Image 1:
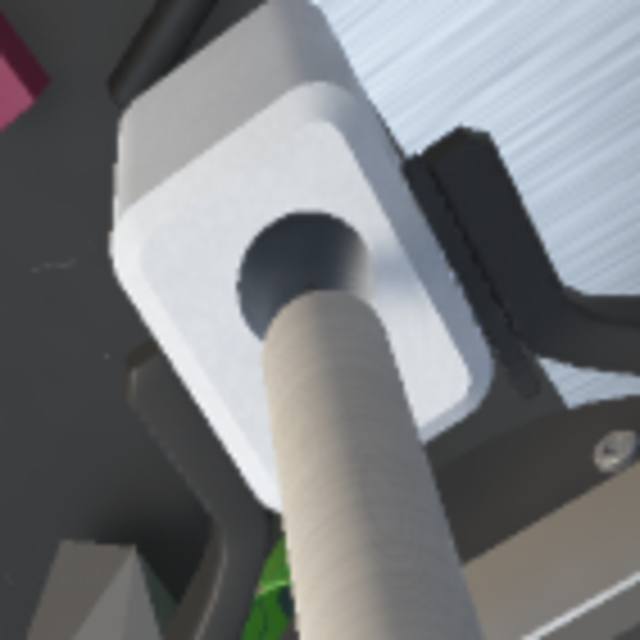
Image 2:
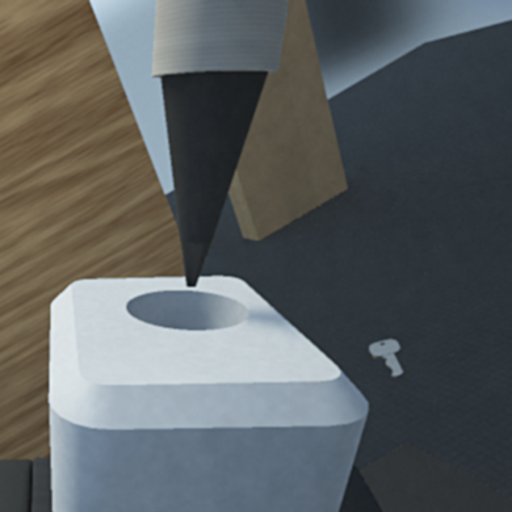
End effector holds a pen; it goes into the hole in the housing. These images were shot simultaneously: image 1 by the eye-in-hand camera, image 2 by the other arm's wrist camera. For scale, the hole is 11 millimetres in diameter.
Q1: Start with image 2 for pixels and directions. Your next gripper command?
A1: It's lined up and straight, so slide it straight in.
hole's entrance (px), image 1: (306, 285)
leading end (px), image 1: (310, 290)
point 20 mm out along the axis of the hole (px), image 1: (324, 369)
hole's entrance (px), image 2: (185, 308)
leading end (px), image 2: (191, 286)
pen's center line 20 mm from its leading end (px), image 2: (218, 18)
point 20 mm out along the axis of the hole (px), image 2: (211, 51)
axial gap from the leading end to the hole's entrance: 2.0 mm
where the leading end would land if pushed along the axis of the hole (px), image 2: (189, 307)
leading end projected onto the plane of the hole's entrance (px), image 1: (308, 282)
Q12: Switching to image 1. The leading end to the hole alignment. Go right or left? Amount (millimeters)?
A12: left, 0.3 mm
